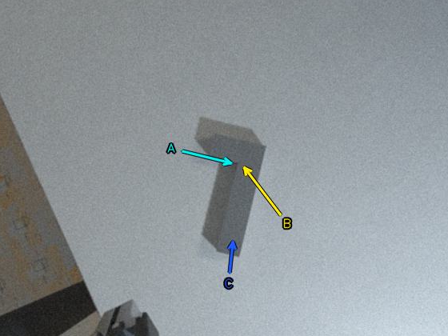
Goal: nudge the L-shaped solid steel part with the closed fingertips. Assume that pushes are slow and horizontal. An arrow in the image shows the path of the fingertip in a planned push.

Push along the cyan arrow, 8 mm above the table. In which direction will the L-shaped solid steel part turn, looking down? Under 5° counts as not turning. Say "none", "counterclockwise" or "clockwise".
clockwise
